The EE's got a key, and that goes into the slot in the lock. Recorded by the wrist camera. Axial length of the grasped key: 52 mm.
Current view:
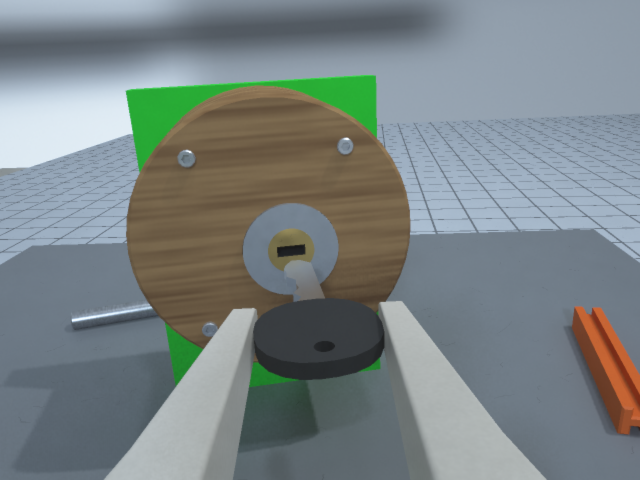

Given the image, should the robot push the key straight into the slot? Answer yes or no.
Yes. It's lined up and straight, so slide it straight in.

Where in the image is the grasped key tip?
(295, 264)

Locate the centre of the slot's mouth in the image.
(291, 250)

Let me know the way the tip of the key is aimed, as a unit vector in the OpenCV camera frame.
[-0.16, -0.33, 0.93]

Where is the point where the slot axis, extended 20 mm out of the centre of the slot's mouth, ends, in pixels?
(299, 276)

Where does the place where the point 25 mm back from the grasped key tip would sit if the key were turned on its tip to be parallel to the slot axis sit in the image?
(308, 304)

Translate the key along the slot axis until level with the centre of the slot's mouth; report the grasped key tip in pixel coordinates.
(291, 250)

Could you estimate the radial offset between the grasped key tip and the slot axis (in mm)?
0.0

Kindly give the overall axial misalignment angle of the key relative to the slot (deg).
0
